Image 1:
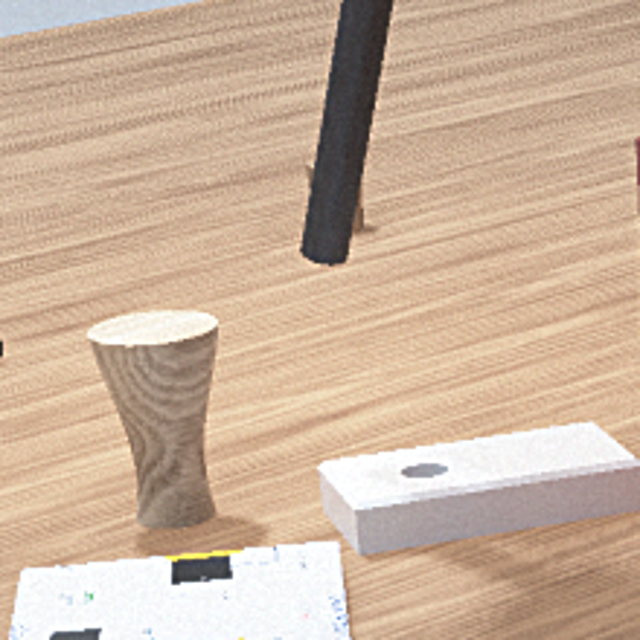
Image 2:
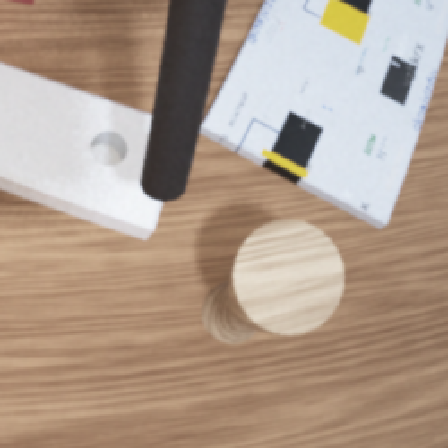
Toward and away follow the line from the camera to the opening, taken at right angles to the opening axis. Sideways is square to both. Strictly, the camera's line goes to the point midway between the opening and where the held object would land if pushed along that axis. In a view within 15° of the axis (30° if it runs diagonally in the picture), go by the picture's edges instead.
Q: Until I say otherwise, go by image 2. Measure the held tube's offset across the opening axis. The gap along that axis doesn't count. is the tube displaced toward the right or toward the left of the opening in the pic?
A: toward the right

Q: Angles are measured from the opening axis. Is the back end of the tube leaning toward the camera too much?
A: No

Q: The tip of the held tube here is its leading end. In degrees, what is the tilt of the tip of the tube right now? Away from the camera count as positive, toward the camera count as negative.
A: -16°

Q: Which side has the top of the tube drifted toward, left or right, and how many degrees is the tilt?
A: Left, 13°

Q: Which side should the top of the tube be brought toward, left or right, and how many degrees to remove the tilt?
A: Right, 13°

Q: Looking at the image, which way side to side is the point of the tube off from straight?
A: Right

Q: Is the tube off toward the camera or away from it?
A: toward

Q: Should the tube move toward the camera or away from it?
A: away

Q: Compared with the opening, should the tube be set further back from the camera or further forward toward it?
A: Further back
